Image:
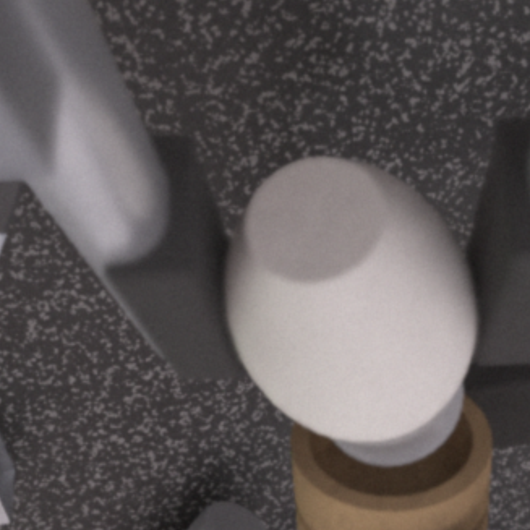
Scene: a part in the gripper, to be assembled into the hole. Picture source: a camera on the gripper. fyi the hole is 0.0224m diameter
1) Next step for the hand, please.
Swing the part's back end 7° right and 32° away from the camera, pivoting on its tip. Move the part 1.1 mm toward the camera. Then push it straight in.
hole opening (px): (390, 435)
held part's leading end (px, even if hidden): (390, 394)
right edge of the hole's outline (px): (473, 435)
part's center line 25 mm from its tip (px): (360, 325)
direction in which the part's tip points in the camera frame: [0.18, 0.45, 0.88]
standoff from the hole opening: 6.3 mm
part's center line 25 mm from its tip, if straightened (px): (387, 233)
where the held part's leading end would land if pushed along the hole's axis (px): (390, 430)
